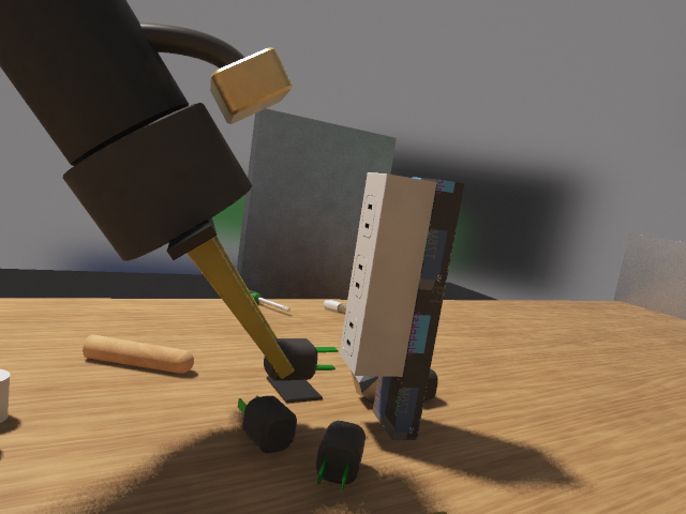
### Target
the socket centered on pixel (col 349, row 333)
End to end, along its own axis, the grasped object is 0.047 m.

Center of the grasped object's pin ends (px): [335, 358]
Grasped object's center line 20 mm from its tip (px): [308, 358]
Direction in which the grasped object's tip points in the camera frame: [0.90, 0.07, 0.44]
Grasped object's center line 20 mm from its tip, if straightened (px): [307, 357]
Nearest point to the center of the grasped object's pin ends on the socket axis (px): [338, 333]
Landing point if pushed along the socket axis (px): [346, 358]
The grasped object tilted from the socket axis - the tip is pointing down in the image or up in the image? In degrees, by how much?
2° up
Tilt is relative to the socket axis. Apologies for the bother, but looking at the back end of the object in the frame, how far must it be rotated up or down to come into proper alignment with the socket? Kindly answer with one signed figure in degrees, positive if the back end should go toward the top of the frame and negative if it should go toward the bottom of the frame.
+2°
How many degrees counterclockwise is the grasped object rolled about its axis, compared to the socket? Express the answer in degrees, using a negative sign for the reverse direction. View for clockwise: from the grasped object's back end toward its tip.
0
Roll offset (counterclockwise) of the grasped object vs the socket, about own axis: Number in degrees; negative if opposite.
0
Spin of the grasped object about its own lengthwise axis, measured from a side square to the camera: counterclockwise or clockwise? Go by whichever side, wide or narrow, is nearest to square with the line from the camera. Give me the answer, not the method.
Clockwise
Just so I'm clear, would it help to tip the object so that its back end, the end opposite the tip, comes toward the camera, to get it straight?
No
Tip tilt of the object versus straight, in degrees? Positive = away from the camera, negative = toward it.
+7°
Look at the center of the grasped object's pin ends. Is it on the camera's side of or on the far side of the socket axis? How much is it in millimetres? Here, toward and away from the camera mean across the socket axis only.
Unclear from this view: probably between 0.0 mm and 10.0 mm to the far side. I'd look again from closer, or from another side.
